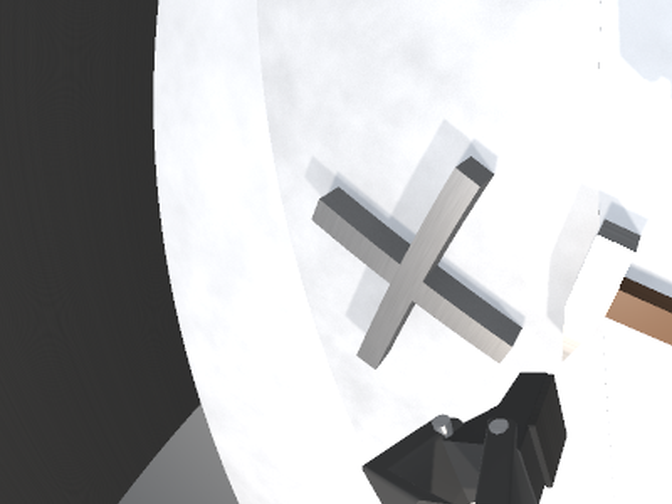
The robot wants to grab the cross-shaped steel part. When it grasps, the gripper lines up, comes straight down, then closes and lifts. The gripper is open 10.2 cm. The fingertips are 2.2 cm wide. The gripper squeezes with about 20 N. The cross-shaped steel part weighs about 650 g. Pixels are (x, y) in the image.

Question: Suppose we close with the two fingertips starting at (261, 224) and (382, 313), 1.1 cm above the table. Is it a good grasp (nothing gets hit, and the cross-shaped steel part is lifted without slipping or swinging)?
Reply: No.
